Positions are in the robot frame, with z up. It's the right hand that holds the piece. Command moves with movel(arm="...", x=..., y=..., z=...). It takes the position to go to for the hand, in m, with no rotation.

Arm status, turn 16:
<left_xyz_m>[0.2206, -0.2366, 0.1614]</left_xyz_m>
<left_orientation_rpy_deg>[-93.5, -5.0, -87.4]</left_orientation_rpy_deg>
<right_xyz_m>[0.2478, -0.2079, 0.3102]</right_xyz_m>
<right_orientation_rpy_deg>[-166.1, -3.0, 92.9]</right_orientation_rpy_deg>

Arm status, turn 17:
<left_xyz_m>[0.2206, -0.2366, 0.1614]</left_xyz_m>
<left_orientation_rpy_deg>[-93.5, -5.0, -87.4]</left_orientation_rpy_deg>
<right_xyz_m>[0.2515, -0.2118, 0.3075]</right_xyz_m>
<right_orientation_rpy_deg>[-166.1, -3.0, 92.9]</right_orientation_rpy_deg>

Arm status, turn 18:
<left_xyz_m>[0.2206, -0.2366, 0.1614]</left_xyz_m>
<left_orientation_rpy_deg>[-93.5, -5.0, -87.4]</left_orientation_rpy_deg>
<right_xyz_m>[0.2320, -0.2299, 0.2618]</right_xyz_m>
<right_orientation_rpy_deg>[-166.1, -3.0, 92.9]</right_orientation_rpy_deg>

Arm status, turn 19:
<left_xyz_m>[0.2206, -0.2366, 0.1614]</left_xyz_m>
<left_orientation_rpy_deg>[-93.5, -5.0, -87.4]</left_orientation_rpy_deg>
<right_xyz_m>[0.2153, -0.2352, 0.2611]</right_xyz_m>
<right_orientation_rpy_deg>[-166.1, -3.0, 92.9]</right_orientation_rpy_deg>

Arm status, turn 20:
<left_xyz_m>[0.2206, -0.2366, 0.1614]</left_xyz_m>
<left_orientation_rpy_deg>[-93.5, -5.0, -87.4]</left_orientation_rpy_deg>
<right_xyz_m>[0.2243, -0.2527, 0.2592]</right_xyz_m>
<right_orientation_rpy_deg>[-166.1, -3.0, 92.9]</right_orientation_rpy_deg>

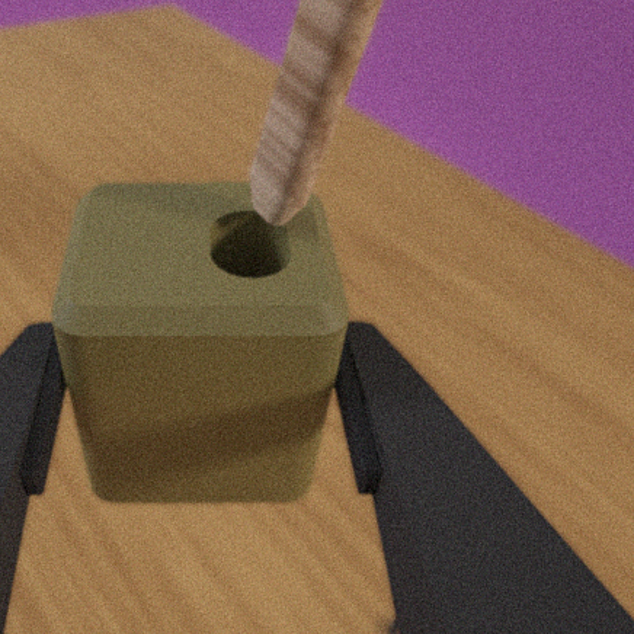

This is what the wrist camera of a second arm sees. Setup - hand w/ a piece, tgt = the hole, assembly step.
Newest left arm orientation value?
[-93.5, -5.0, -87.4]

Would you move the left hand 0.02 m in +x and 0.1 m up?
movel(arm="left", x=0.2406, y=-0.2366, z=0.2614)
